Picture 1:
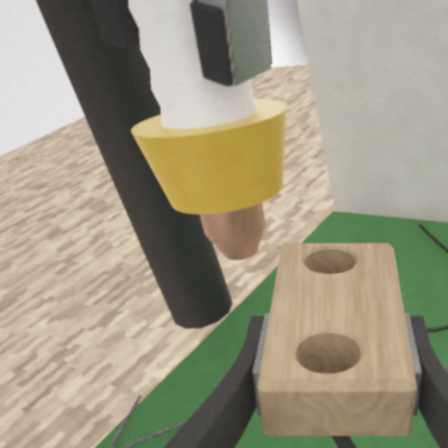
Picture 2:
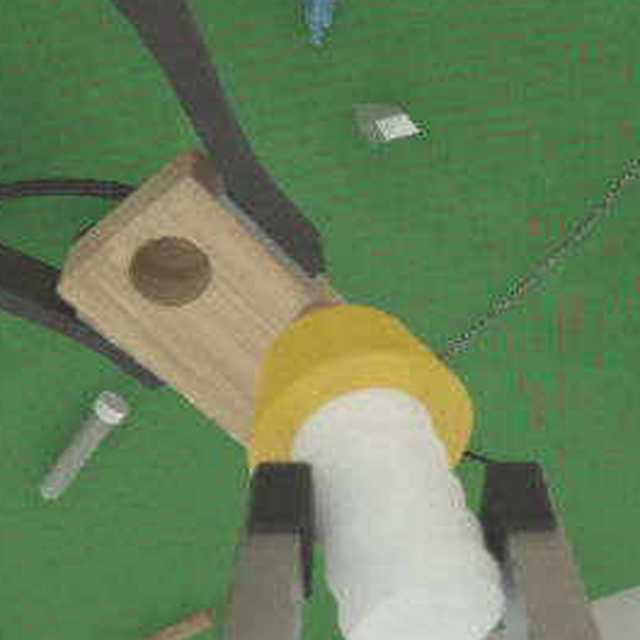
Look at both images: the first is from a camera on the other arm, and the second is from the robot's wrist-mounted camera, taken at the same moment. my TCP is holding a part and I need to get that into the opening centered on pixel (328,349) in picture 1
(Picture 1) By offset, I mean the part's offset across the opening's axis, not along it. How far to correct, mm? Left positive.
-22 mm

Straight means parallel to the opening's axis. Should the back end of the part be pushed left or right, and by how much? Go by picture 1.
Right, 6°

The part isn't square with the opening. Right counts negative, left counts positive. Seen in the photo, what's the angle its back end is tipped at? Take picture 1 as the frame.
6°

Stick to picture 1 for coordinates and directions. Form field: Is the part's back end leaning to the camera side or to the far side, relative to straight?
The back end leans 5° to the far side.

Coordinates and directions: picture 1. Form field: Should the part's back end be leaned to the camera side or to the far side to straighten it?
The back end should be leaned 5° to the camera side.

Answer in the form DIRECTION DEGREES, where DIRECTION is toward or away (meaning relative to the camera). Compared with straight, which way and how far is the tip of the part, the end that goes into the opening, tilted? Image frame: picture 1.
toward 5

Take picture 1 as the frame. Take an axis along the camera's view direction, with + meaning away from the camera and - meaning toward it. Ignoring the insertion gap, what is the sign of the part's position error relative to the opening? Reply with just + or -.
+

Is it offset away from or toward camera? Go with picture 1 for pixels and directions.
Away

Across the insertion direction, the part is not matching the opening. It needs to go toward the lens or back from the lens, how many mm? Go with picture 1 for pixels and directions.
Toward the lens, 21 mm.
